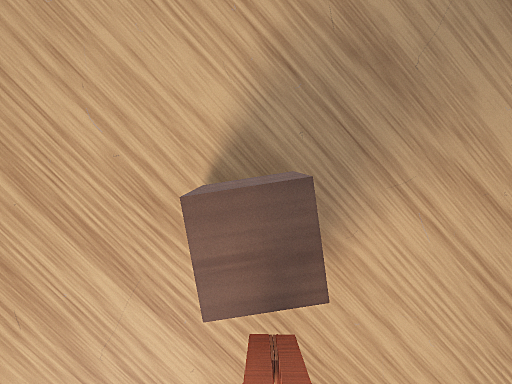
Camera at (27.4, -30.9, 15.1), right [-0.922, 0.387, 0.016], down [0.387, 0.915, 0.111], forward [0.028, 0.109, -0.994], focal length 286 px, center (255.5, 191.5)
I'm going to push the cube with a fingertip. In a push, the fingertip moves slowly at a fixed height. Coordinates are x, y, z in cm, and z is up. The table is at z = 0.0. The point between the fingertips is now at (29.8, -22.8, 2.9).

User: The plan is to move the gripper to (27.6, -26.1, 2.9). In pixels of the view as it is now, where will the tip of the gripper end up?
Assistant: (290, 262)

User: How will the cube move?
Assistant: It slides, and turns counterclockwise by about 10° (seen from above).

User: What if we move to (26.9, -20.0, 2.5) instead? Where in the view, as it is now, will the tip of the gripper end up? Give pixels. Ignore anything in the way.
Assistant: (348, 366)

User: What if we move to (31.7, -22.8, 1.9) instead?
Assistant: (234, 345)

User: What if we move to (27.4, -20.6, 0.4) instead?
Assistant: (324, 334)

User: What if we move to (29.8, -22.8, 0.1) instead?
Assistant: (267, 313)
